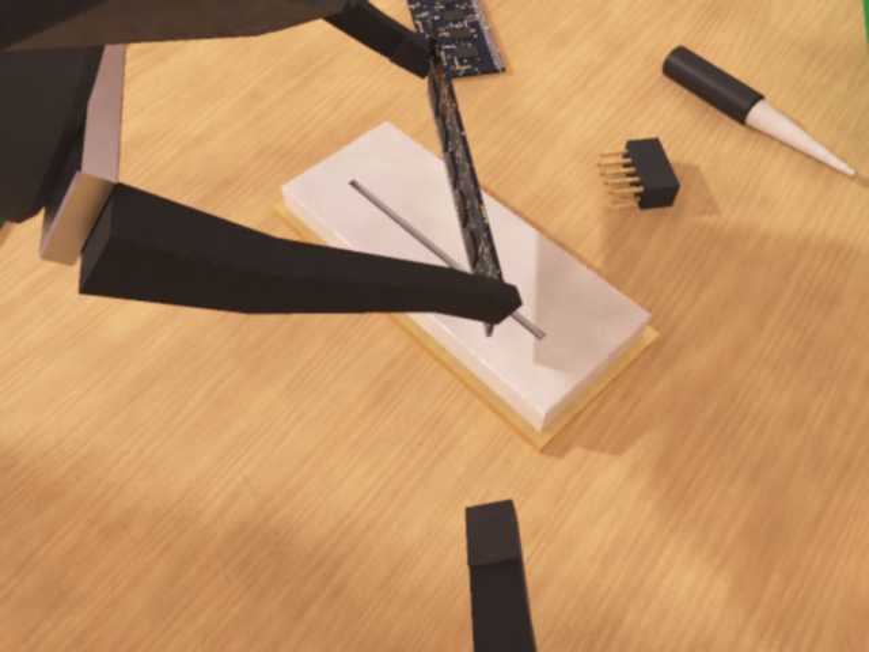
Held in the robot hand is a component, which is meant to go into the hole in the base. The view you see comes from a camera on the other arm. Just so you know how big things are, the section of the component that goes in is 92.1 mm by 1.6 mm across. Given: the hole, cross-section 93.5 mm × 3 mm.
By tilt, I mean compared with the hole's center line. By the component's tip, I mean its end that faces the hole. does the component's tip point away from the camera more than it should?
yes
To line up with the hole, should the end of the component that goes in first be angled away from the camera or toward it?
toward
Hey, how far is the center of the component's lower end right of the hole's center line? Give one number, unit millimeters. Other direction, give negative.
+5.4
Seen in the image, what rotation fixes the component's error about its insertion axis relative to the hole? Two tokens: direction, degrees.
anticlockwise 32
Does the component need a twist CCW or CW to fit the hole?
It needs a 32° twist CCW.
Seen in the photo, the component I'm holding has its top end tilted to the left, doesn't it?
No
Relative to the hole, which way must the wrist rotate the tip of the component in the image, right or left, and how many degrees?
Right, 2 degrees
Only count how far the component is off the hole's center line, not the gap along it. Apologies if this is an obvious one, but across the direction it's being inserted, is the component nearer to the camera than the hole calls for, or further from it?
further
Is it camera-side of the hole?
No.
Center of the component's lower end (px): (456,206)
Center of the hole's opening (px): (439,253)
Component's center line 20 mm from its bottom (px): (461,169)
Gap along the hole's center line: 17.3 mm
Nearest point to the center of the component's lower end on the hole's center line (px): (439,218)
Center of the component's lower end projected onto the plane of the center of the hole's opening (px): (455,241)
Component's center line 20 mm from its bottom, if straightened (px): (458,160)
